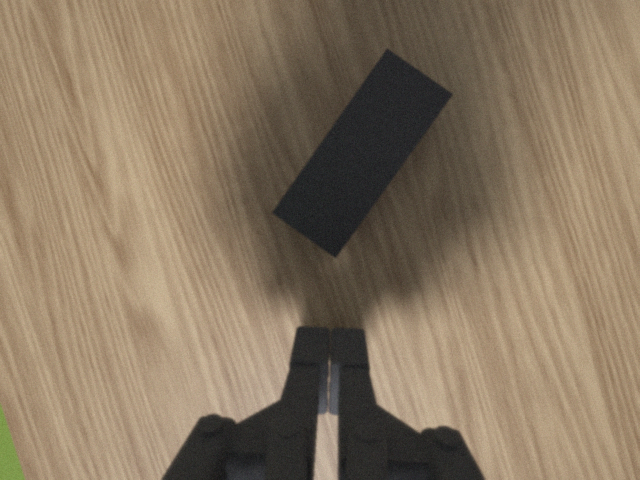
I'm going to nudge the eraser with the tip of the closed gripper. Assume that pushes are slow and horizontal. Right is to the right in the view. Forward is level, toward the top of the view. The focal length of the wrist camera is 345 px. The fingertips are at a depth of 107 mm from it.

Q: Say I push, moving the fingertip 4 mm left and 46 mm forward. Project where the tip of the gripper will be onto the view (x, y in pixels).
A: (317, 201)

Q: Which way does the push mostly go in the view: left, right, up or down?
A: up

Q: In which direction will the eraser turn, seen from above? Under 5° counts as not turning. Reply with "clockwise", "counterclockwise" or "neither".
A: clockwise

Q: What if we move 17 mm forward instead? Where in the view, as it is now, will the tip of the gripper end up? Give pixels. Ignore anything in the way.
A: (329, 296)

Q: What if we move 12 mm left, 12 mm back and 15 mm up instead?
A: (285, 415)
